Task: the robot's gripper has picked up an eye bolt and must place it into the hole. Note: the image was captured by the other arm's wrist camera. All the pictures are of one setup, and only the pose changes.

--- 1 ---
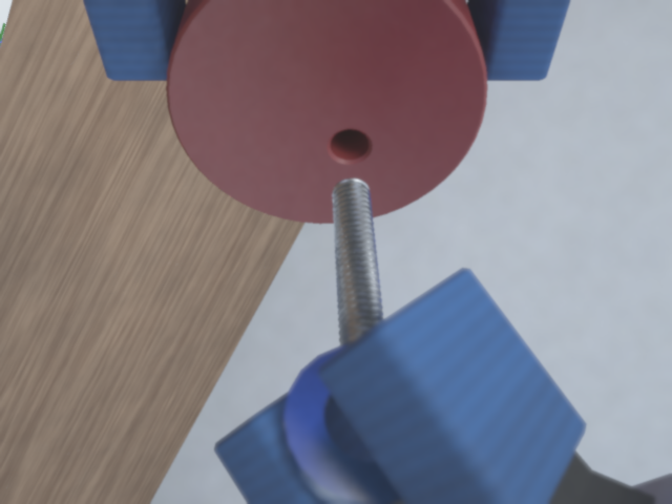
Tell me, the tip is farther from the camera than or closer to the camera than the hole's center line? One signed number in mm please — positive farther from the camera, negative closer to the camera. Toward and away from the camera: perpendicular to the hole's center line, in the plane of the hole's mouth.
0.0

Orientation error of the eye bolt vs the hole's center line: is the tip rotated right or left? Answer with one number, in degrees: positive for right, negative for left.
-2

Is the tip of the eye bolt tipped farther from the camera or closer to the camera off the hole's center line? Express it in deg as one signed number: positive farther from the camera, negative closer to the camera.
0

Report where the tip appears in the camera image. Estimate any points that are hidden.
[350, 191]

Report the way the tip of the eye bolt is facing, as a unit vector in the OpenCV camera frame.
[-0.03, -0.75, 0.66]

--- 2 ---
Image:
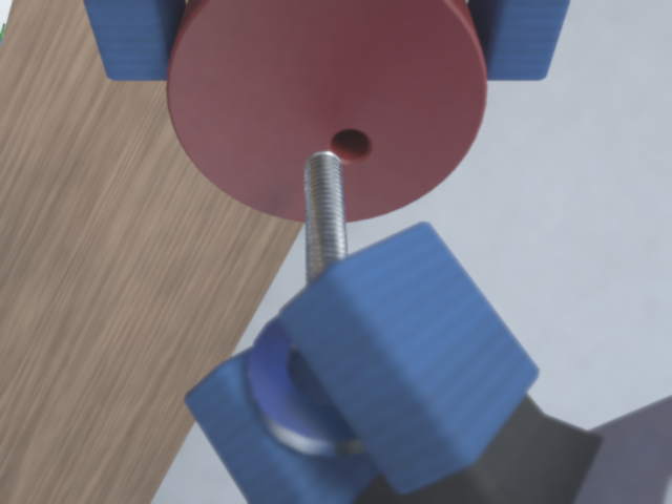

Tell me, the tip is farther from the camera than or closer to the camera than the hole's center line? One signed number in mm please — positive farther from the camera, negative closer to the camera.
-0.7

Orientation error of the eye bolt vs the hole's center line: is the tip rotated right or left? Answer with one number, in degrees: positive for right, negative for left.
-2

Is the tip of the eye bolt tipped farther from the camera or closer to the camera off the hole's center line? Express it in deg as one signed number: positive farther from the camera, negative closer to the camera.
2

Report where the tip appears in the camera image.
[323, 164]

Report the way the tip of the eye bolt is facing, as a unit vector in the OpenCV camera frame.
[-0.03, -0.73, 0.68]

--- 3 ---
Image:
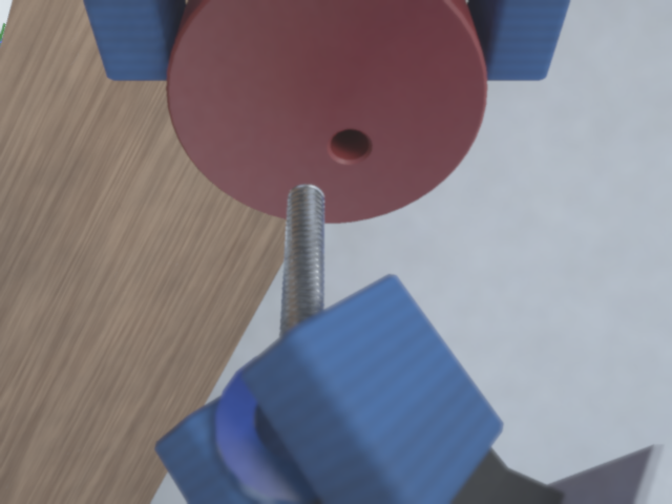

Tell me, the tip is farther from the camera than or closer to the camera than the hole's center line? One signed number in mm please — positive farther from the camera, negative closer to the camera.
1.9

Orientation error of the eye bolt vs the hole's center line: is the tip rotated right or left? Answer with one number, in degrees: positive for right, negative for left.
0

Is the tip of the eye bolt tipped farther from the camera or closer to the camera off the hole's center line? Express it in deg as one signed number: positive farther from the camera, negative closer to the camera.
0

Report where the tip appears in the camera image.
[306, 196]

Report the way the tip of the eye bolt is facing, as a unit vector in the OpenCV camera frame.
[0.00, -0.76, 0.66]
